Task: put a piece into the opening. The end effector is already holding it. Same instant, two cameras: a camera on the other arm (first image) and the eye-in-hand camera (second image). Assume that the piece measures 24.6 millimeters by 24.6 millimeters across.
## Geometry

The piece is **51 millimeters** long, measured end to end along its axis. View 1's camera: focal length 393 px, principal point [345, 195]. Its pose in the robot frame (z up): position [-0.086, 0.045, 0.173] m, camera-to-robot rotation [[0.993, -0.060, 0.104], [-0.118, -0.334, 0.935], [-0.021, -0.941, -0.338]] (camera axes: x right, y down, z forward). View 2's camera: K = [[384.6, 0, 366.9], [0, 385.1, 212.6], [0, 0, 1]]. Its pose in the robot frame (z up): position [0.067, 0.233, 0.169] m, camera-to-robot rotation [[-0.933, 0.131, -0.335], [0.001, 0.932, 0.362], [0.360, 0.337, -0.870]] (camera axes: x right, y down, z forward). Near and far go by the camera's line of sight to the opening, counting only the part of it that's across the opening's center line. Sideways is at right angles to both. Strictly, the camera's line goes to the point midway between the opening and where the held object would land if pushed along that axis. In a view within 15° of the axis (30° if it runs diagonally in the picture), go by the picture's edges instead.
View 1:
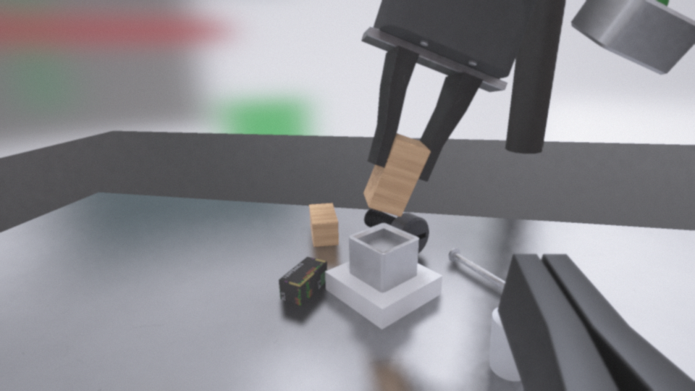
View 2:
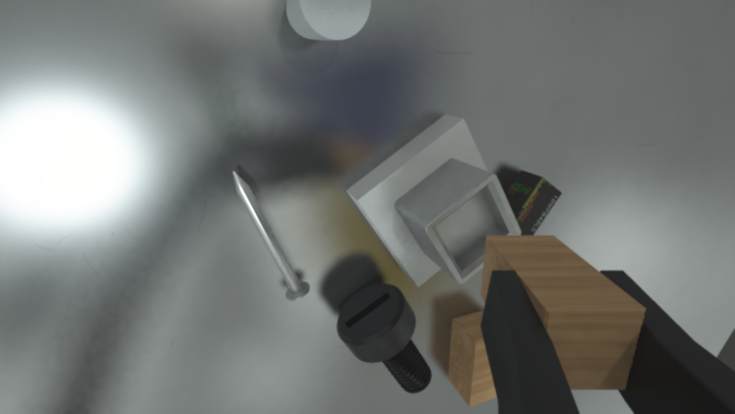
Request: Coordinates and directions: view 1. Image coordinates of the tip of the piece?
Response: [381, 205]
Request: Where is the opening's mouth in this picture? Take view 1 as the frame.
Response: [383, 237]
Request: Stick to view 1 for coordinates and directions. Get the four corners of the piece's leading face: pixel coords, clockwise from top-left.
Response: [364, 194], [392, 203], [399, 216], [369, 207]
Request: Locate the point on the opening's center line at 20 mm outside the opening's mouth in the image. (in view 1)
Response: [383, 211]
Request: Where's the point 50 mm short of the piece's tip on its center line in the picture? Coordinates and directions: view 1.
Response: [408, 141]
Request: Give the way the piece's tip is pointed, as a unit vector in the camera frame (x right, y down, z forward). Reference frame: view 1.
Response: [-0.34, 0.88, 0.33]
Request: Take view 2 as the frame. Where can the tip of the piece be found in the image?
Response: [515, 265]
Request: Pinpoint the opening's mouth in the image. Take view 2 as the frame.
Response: [476, 231]
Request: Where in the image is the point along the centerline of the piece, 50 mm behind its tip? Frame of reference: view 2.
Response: [587, 351]
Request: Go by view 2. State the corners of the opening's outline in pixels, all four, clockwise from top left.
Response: [437, 229], [490, 186], [512, 234], [464, 273]
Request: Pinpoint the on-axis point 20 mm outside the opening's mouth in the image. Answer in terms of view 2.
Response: [508, 251]
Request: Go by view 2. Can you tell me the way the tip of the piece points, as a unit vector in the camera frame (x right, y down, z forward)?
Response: [0.00, -0.31, 0.95]
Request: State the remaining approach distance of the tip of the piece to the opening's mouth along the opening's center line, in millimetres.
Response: 23.3 mm
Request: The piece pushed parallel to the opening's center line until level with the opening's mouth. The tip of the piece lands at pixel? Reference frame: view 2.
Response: [477, 240]
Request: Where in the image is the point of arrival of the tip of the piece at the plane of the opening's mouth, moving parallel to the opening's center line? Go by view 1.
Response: [381, 234]
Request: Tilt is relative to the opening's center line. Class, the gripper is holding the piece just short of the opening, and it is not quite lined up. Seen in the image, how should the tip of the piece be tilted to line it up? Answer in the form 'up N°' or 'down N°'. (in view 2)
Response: down 9°
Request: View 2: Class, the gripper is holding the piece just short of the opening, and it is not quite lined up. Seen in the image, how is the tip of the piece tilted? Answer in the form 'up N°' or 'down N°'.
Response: up 9°
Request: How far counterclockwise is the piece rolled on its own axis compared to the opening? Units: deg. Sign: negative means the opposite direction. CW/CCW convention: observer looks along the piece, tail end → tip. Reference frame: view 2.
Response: -33
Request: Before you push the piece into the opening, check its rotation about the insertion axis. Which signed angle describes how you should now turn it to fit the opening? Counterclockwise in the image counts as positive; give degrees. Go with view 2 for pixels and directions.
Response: +33°
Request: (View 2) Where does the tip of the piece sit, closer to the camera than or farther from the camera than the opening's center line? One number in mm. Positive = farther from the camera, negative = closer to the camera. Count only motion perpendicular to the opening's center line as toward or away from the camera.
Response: 3.2
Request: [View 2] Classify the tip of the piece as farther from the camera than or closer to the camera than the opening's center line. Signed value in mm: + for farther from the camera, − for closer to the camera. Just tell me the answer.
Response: 3.2
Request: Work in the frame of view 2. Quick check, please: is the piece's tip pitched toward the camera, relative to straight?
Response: No
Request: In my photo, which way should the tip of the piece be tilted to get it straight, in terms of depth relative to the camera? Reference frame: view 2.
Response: Toward the camera
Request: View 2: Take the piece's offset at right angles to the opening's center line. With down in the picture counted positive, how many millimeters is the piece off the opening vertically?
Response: 2.9 mm
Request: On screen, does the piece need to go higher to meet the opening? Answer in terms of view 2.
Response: Yes
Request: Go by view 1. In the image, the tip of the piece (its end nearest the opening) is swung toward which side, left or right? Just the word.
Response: left
